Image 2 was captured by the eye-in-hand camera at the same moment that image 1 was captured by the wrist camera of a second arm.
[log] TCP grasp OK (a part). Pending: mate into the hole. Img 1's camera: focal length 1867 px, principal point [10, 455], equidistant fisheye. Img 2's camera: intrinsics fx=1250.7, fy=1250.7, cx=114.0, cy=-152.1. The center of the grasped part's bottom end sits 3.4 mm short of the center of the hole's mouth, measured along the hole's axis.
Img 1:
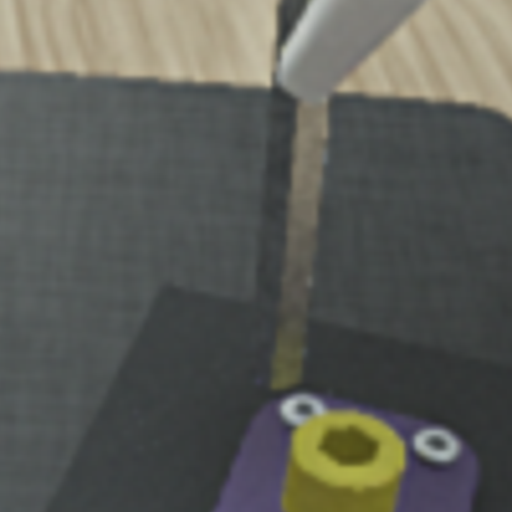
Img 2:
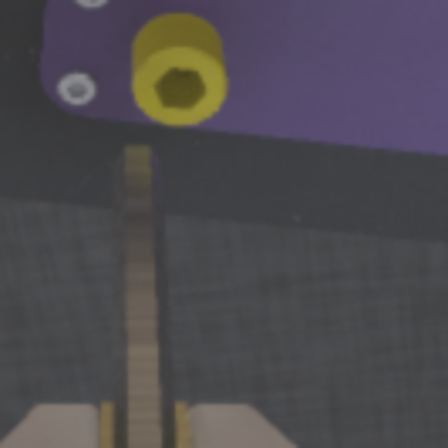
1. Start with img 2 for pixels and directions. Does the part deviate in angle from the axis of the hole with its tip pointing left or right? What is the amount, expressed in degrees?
0°

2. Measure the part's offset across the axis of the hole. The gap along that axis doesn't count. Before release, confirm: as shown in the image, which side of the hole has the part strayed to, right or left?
Left

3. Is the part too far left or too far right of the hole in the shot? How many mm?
Left, 6 mm

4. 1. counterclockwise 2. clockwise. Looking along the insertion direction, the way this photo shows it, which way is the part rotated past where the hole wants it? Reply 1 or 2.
1

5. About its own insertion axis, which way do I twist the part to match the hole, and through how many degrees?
Clockwise, through 7 degrees.

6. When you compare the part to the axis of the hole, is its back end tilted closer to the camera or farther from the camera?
farther

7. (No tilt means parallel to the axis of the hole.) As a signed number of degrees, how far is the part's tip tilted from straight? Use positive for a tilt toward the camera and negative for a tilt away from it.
+2°

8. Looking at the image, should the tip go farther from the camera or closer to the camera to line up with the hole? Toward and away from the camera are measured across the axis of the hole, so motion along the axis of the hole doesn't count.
closer

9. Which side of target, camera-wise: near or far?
Far.
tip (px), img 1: [274, 374]
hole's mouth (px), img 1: [349, 446]
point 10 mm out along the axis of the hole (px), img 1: [363, 371]
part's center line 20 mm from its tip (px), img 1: [290, 216]
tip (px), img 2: [137, 162]
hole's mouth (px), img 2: [180, 88]
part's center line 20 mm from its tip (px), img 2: [140, 278]
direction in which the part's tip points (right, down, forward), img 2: [0.00, -0.44, 0.90]
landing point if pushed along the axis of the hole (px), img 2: [136, 145]
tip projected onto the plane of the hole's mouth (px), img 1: [271, 399]
